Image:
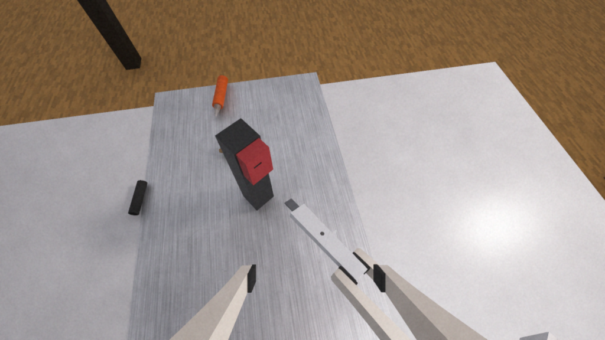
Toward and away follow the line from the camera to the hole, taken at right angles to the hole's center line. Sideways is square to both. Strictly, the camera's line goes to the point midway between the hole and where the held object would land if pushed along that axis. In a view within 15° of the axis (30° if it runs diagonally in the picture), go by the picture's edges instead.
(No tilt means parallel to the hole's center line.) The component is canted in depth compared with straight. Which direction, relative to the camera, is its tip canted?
Away from the camera
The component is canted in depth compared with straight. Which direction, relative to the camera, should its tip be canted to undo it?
Toward the camera
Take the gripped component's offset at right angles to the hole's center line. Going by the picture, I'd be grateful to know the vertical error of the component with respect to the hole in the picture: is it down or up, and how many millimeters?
Down, 3 mm
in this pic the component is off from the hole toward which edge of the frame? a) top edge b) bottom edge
b
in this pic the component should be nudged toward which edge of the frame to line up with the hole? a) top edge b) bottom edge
a
